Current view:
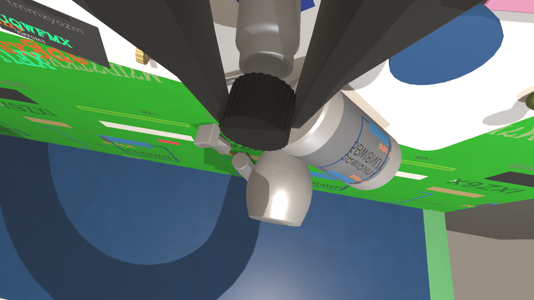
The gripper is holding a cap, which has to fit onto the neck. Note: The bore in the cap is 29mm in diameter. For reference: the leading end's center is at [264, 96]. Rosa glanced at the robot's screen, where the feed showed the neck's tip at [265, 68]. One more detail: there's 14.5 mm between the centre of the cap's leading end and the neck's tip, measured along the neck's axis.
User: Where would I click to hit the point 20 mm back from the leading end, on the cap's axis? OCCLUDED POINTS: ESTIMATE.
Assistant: [254, 129]

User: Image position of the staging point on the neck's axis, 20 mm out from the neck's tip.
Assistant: [263, 104]

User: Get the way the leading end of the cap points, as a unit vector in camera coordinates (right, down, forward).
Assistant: [0.23, -0.90, 0.37]

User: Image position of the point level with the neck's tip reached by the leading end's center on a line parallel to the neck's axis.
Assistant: [265, 70]

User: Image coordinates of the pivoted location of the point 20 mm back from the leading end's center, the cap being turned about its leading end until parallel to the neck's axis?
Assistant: [261, 133]

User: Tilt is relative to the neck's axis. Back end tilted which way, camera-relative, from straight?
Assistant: Toward the camera.

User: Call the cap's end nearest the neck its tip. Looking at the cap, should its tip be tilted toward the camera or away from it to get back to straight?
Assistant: toward

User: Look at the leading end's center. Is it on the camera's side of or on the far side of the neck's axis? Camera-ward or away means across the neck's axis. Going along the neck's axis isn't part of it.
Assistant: far side

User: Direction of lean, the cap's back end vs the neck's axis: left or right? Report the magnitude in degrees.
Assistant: left, 10°
